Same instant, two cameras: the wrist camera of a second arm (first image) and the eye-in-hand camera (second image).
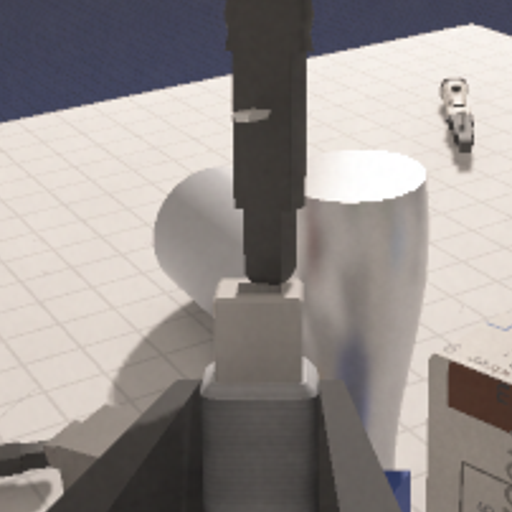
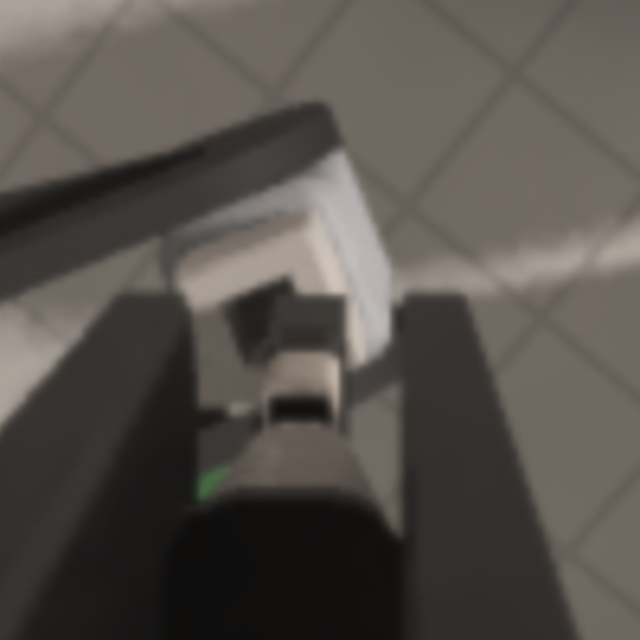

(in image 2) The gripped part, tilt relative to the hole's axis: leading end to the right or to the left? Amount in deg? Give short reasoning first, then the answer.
Leading end at (314, 325)
50 mm back along its center line: (292, 563)
If it were straight, that would be at (285, 564)
The difference has a component of 6.7 px to the right
At about 25.82 px/mm, that's 6.7 / 25.82 = 0.3 mm
Its back end leans asin(0.3 / 50) = 0° that way
Answer: 0°
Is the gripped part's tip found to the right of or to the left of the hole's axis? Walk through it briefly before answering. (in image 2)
Leading end at (314, 325), hole at (268, 322)
Gap along the axis ≈ 0.2 mm
Pushed straight in, it lands at (314, 325)
Its miss has a component of 45.9 px to the right
Scale that way ≈ 18.04 px/mm
Offset = 45.9 / 18.04 = 2.5 mm
Answer: right
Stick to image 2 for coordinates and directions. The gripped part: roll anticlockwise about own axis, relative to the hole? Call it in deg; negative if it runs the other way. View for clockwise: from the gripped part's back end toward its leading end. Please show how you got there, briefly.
Across its leading end, its midline runs from (288, 325) to (340, 325)
Matched to the hole, that would run from (290, 335) to (338, 316)
So it's rolled about 22° clockwise
Answer: -22
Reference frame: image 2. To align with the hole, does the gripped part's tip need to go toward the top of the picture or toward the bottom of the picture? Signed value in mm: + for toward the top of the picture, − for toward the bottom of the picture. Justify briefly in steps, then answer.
Leading end at (314, 325), hole at (268, 322)
Gap along the axis ≈ 0.2 mm
Pushed straight in, it lands at (314, 325)
Its miss has a component of 2.1 px toward the bottom of the picture
Scale that way ≈ 17.74 px/mm
Offset = 2.1 / 17.74 = 0.1 mm
Answer: 0.1
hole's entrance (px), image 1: (259, 288)
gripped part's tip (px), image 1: (270, 281)
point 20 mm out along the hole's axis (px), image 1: (256, 72)
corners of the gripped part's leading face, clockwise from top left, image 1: (251, 282), (262, 276), (289, 279), (278, 285)
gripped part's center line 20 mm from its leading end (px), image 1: (269, 68)
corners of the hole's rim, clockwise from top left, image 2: (218, 301), (289, 273), (318, 344), (247, 372)
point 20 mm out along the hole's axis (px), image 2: (253, 398)
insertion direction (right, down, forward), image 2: [0.00, -0.20, 0.98]
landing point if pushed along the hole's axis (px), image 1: (270, 282)
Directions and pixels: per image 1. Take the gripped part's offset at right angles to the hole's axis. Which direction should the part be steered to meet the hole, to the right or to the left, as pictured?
It should be steered to the left.
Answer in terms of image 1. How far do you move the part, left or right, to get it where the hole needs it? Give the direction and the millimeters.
1.1 mm left
